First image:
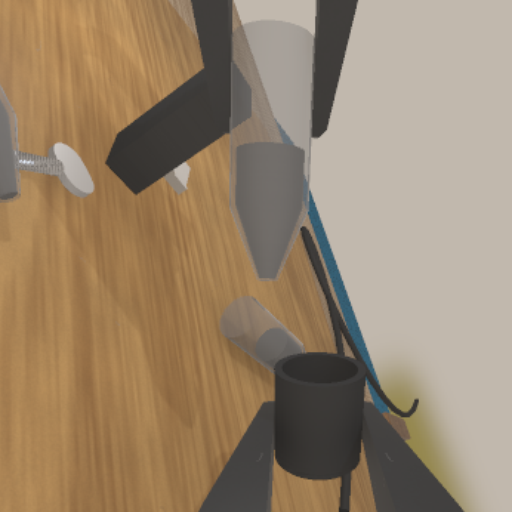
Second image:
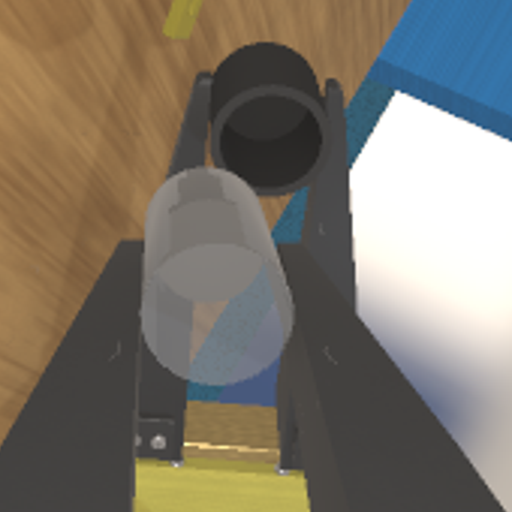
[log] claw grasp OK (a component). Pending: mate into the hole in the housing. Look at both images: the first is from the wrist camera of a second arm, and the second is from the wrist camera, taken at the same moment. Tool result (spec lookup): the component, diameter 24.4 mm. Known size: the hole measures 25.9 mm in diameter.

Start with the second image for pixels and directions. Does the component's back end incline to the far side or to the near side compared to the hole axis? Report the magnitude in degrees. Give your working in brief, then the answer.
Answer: If it were straight, the component would be seen about 27° from end-on
It's seen about 16° from end-on
Its back end leans 27 - 16 = 11° to the near side, so its tip points to the far side
Answer: Near side, 11 degrees
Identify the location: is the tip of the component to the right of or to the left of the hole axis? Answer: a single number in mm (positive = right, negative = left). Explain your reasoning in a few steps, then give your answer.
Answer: Tip at [200, 194], hole at [270, 142]
Gap along the axis ≈ 30.0 mm
Pushed straight in, it lands at [200, 141]
Its miss has a component of 69.3 px left
Scale that way ≈ 3.95 px/mm
Offset = 69.3 / 3.95 = 17.5 mm
Answer: -17.5
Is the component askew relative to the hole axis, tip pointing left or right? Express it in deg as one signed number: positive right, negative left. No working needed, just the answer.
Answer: -3
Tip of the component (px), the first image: [267, 280]
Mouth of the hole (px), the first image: [319, 367]
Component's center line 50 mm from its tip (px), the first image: [271, 112]
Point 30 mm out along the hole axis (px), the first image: [322, 280]
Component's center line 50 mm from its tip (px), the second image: [211, 272]
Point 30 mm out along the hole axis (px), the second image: [278, 196]
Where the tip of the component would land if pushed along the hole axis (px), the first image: [268, 368]
